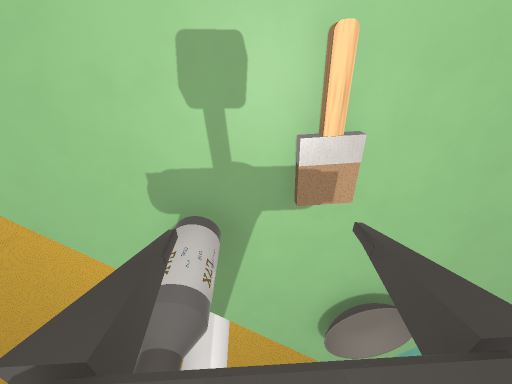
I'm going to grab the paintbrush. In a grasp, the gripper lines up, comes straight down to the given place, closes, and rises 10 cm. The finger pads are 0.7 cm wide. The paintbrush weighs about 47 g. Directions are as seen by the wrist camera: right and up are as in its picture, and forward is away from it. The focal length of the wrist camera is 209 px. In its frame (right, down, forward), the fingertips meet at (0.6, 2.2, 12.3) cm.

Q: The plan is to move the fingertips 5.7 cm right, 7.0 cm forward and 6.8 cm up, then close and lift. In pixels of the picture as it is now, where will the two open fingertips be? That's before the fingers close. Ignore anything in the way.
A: (268, 143) and (379, 141)

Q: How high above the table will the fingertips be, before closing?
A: 0.5 cm

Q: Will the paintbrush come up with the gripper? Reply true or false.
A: true

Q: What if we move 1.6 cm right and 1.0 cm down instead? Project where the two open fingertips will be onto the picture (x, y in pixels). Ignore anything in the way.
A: (204, 250) and (379, 242)

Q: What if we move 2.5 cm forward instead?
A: (190, 225) and (337, 220)

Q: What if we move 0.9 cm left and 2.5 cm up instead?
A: (162, 190) and (338, 184)

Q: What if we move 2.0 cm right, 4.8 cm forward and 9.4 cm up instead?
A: (224, 105) and (350, 103)

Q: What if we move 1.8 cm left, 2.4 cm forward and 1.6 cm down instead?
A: (164, 248) and (312, 242)

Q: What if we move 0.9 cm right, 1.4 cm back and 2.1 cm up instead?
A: (183, 198) and (382, 191)
